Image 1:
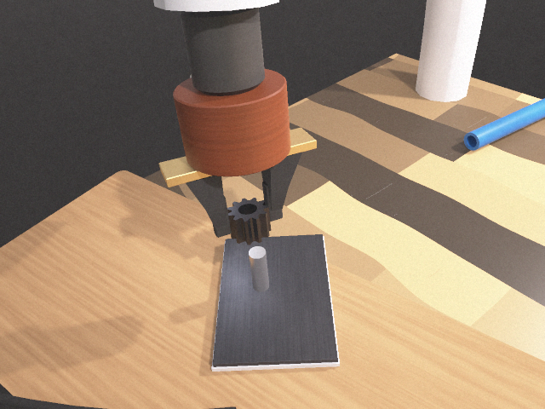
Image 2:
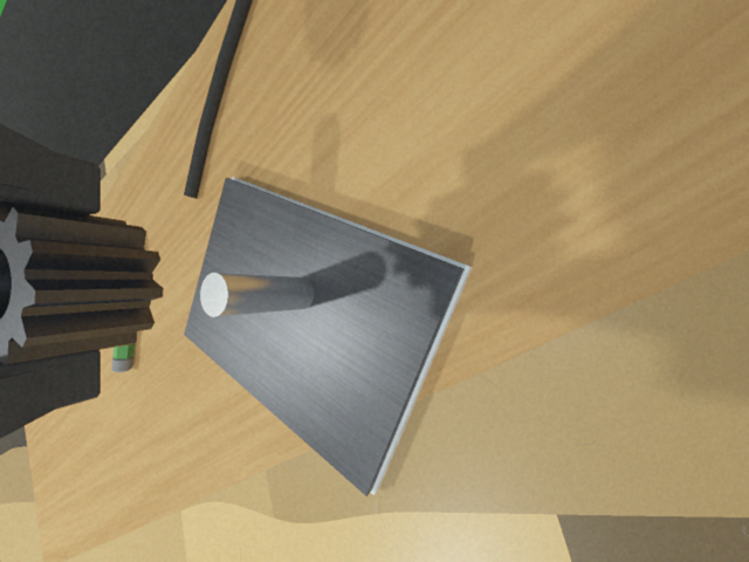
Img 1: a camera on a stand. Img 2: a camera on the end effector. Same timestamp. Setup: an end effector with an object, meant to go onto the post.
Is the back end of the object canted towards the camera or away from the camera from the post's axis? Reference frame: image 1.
Away
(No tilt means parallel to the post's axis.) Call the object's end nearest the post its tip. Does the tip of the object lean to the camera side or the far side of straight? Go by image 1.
It leans to the camera side, by 6.7°.
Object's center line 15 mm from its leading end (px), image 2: (29, 283)
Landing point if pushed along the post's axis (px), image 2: (212, 284)
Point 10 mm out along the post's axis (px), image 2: (177, 295)
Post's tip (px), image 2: (213, 294)
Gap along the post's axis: 21.5 mm
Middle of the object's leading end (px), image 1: (250, 232)
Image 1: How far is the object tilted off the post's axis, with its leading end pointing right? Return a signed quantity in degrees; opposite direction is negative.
0.5
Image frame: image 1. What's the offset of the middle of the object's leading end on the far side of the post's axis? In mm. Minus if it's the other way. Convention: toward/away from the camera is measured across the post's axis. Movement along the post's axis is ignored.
-1.3
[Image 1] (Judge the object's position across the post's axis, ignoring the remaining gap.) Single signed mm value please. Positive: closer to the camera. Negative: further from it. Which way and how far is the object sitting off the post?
1.3
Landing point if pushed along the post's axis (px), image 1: (253, 254)
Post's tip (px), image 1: (257, 252)
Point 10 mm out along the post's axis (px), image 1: (256, 242)
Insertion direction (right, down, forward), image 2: [0.49, 0.02, 0.87]
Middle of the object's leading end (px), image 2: (123, 282)
